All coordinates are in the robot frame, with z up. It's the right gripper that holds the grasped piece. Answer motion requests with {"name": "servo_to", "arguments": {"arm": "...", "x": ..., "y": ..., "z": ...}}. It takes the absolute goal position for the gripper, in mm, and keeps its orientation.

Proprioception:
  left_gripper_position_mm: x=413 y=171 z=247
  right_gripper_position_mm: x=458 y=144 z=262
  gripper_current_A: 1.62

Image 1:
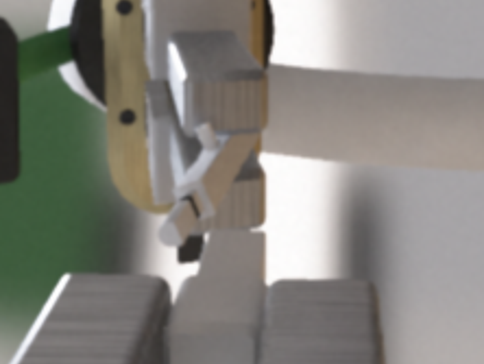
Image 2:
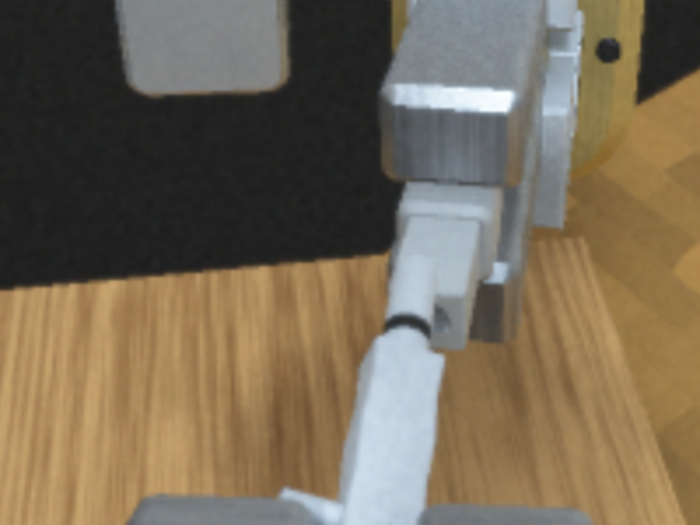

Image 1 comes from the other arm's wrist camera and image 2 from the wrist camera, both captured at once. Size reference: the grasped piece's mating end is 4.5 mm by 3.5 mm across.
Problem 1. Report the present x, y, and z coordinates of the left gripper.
x=413 y=171 z=247
